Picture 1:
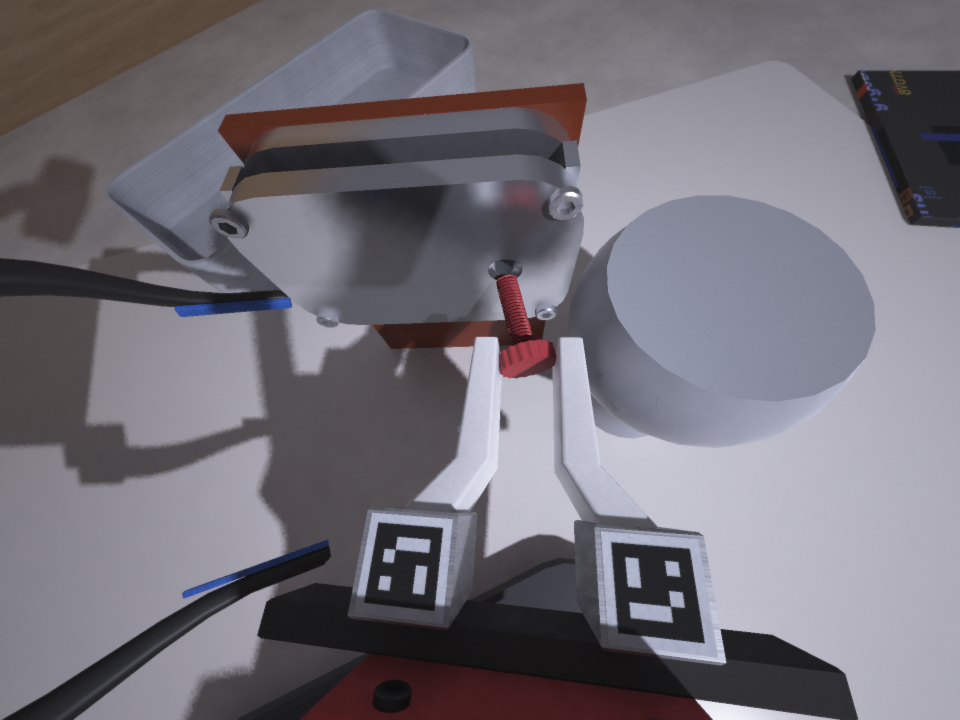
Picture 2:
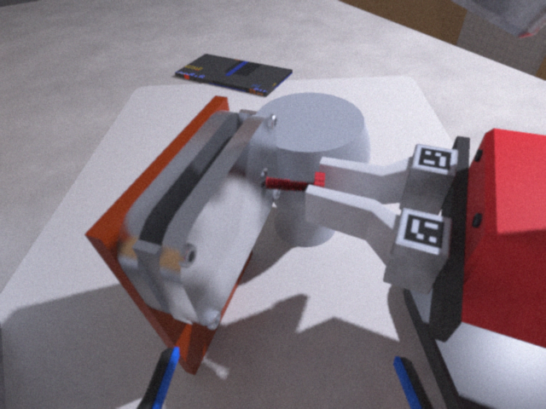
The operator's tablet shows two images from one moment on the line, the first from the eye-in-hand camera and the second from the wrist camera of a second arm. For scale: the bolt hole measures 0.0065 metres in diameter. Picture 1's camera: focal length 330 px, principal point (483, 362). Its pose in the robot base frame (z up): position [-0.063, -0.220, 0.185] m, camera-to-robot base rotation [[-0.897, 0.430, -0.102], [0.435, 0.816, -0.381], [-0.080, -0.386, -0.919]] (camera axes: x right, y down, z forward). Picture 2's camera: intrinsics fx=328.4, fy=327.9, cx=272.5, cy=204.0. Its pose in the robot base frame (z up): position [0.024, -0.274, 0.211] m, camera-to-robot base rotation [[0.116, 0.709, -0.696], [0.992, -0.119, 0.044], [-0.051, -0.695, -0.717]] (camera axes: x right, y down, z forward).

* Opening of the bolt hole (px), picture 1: (505, 270)
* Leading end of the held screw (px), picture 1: (506, 280)
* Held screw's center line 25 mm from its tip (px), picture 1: (528, 365)
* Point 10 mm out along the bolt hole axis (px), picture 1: (505, 302)
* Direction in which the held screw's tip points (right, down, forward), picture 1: [-0.20, -0.92, 0.34]
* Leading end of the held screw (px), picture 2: (266, 183)
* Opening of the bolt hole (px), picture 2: (263, 177)
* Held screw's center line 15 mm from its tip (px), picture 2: (299, 186)
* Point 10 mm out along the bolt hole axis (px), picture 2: (285, 182)
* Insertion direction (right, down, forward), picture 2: [-0.94, -0.21, 0.27]
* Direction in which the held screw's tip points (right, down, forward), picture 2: [-0.99, -0.10, 0.10]
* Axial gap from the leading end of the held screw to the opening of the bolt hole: 0.9 mm
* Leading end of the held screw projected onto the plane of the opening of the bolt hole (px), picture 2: (264, 182)
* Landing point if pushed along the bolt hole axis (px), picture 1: (506, 278)
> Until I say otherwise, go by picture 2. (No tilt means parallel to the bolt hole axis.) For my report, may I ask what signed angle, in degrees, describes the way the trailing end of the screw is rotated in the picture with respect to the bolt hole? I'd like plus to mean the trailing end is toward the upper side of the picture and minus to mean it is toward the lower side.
+6°
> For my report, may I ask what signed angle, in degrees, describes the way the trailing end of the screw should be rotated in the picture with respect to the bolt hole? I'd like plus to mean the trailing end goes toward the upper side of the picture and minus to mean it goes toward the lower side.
-6°
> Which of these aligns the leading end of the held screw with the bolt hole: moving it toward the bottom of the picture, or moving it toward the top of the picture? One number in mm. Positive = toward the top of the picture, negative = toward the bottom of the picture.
2.0
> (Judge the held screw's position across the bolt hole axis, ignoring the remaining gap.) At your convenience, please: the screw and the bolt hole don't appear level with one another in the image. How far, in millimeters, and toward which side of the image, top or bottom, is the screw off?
Toward the bottom, 2.0 mm
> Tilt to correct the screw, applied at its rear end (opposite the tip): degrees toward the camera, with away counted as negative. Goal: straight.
10°
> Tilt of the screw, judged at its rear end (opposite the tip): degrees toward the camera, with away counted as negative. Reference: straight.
-10°
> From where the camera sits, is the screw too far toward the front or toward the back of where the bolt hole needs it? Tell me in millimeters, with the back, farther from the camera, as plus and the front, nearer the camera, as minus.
+2.3 mm
